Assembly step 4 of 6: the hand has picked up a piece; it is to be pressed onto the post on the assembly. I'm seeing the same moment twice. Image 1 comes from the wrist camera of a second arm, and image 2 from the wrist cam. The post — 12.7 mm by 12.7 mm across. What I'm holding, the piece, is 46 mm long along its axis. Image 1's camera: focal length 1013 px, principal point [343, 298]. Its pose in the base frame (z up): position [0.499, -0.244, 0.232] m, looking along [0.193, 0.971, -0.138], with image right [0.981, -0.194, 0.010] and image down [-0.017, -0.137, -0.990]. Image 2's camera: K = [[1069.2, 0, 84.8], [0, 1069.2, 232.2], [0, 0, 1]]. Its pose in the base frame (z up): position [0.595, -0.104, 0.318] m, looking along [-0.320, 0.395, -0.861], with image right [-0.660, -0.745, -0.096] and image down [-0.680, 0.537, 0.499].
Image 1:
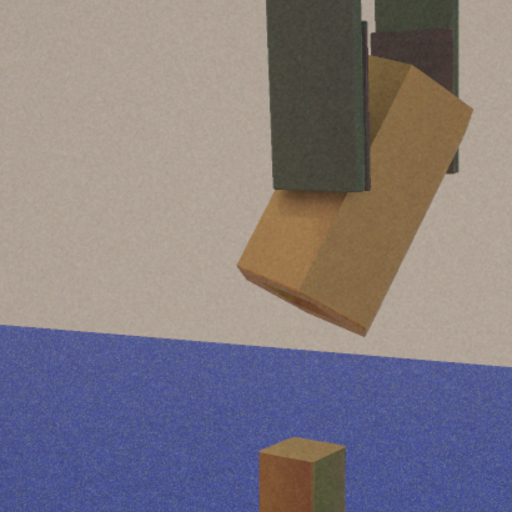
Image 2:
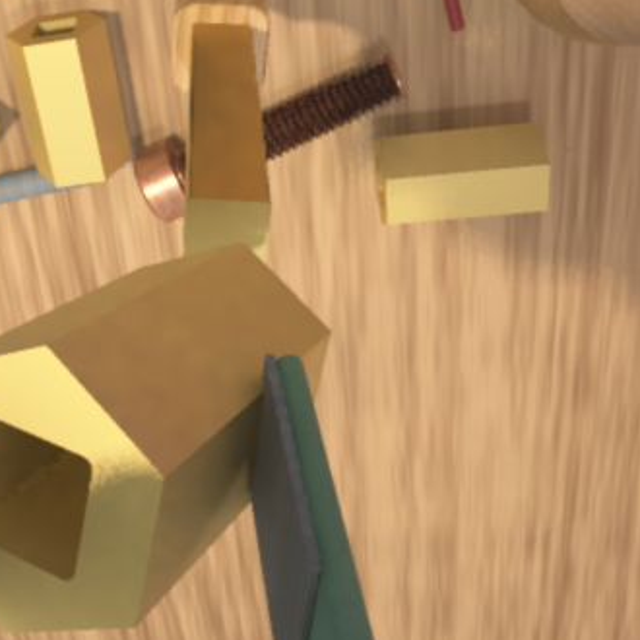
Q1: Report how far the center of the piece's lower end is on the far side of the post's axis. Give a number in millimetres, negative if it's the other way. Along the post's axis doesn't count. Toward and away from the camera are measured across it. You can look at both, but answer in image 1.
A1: 1.3

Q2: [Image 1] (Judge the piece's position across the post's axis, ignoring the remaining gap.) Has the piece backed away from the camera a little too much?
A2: Yes

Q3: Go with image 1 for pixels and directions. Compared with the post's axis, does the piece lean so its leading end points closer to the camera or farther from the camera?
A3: closer

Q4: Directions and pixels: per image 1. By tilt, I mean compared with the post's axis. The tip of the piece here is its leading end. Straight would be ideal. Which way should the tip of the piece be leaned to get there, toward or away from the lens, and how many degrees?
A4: Away from the lens, 14°

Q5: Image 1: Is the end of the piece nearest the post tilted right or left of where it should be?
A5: left

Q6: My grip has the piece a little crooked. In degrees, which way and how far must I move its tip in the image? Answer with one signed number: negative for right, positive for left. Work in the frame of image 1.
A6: -26°

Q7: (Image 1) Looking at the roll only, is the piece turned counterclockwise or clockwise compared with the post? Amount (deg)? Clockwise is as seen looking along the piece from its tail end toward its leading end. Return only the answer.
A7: clockwise, 4°

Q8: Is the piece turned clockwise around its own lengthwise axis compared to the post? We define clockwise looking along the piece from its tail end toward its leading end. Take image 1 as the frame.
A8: yes
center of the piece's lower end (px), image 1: [302, 303]
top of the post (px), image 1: [302, 448]
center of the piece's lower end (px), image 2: [221, 352]
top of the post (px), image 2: [226, 237]
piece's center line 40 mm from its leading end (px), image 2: [60, 469]
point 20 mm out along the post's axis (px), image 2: [228, 311]
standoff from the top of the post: 28.4 mm
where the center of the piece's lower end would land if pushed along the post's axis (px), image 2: [218, 241]
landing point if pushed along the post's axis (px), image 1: [302, 447]

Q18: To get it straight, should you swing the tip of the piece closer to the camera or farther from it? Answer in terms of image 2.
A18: closer

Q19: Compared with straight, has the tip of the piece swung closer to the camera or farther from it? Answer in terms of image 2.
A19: farther
